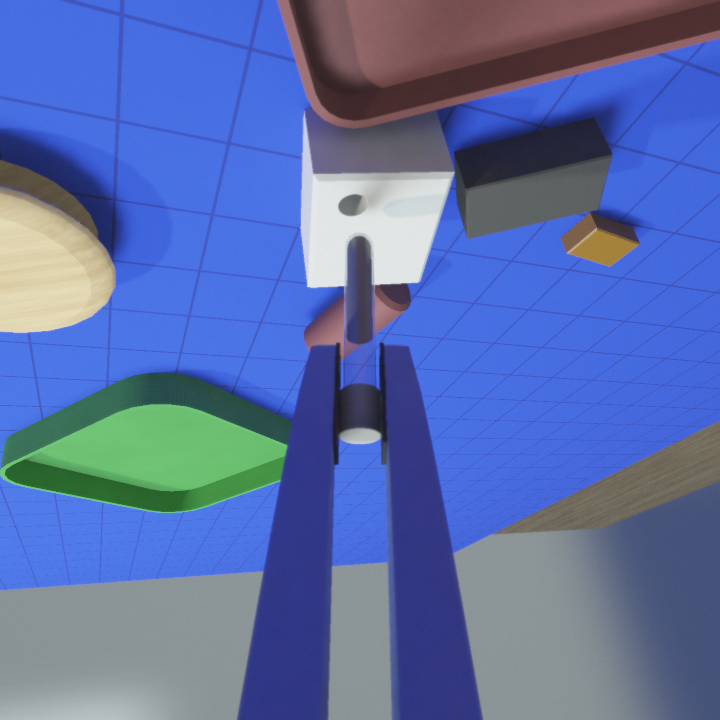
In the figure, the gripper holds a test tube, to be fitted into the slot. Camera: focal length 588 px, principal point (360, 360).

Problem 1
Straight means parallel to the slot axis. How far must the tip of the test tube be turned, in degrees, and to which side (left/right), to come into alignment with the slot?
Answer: 8 degrees, left
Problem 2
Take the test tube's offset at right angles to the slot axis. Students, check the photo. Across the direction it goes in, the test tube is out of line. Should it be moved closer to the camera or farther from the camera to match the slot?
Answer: Closer
